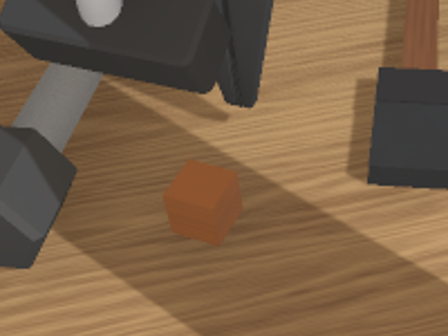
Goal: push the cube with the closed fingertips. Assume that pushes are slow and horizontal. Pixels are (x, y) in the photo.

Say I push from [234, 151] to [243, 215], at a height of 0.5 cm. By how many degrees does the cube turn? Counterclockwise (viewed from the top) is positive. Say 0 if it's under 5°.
-30
